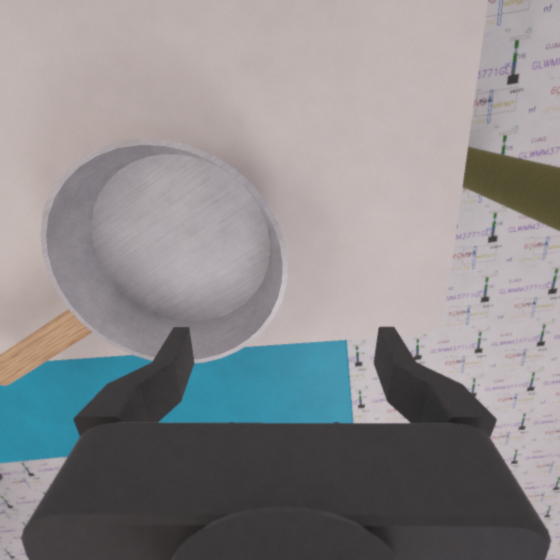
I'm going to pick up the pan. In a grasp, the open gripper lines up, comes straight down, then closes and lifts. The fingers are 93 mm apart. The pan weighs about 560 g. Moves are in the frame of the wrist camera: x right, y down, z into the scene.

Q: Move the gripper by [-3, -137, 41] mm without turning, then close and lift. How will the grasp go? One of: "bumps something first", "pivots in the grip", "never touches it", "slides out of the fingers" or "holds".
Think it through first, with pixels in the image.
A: Open fingertips: [204, 114] and [353, 113]
Their height above the table: 12 mm
Way in: clear.
Between the pads: nothing. They close 6 mm to the side of it.
Answer: never touches it
